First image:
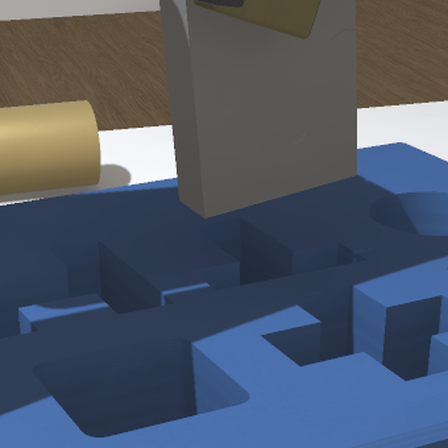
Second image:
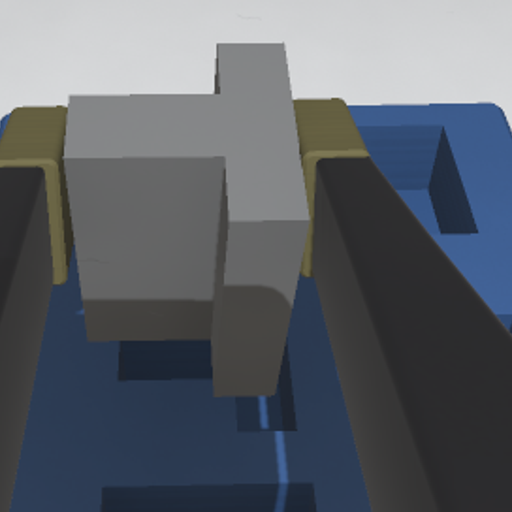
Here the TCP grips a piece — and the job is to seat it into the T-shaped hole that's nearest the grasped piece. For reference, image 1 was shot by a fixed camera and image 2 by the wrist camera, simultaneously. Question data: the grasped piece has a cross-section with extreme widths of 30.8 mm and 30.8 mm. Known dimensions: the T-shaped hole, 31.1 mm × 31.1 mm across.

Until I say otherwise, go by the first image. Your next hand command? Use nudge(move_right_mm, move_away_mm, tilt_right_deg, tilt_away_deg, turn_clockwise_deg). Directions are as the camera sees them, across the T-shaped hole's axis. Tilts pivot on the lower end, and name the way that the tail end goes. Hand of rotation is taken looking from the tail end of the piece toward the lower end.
nudge(2.3, -3.7, 4, 4, 1)
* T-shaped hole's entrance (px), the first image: (252, 247)
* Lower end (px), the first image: (241, 170)
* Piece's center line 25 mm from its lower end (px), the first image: (231, 31)
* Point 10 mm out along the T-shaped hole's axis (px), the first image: (253, 195)
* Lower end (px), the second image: (178, 310)
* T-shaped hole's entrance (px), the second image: (203, 351)
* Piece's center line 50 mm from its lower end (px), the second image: (181, 125)
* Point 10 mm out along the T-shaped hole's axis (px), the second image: (203, 319)
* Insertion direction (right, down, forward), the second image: [0.01, 0.77, 0.64]
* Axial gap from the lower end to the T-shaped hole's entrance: 13 mm
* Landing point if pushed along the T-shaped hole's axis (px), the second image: (179, 352)
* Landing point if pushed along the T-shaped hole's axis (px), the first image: (240, 240)
